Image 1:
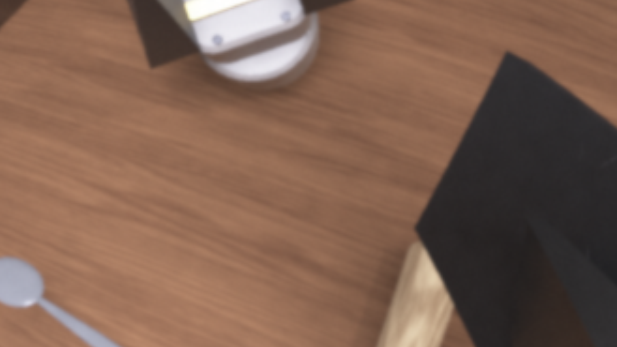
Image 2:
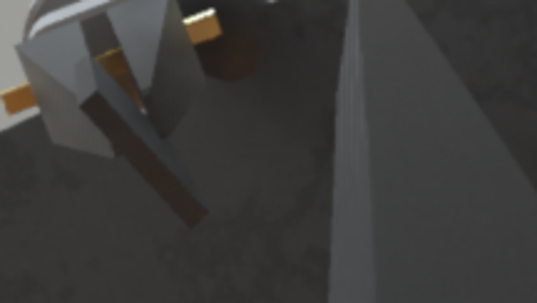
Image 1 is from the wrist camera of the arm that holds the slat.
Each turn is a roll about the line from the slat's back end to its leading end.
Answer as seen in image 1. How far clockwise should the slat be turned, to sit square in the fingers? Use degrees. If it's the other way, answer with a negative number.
-21
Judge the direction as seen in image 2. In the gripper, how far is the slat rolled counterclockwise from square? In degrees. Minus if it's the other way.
21
